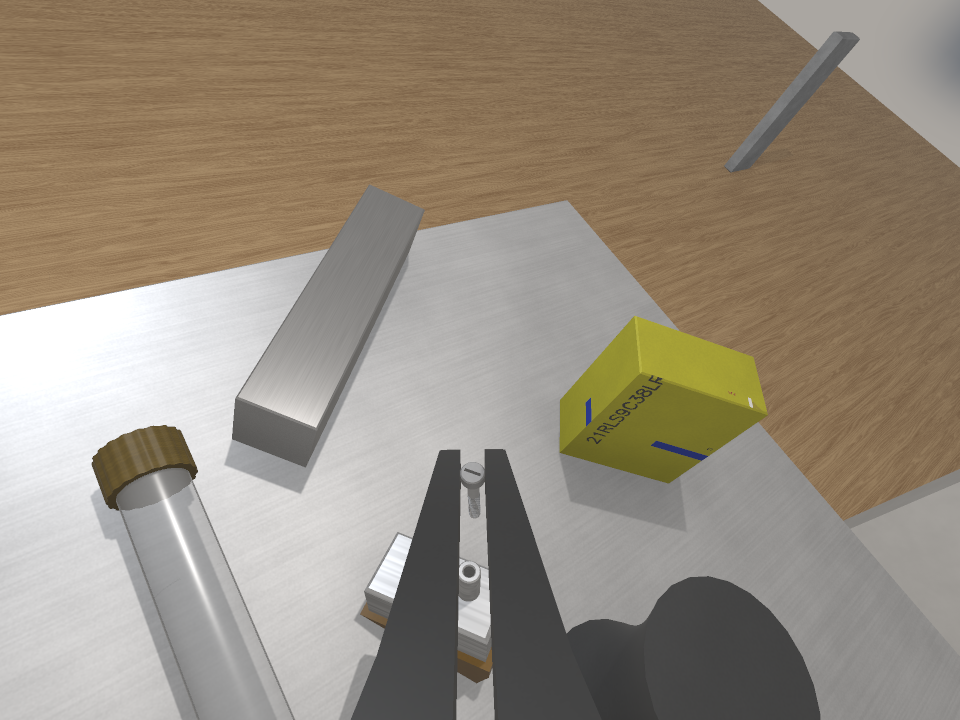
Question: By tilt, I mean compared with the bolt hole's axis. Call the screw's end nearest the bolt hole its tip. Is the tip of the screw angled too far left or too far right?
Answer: Too far right
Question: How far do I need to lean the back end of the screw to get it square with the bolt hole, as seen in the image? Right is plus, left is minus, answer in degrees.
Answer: 2°
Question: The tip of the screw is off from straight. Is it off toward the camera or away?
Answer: away
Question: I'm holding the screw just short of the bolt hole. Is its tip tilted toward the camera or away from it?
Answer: Away from the camera.
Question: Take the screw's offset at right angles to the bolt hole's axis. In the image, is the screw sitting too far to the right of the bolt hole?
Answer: Yes
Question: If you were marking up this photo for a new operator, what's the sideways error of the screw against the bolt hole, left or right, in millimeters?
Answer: Right, 1.0 mm
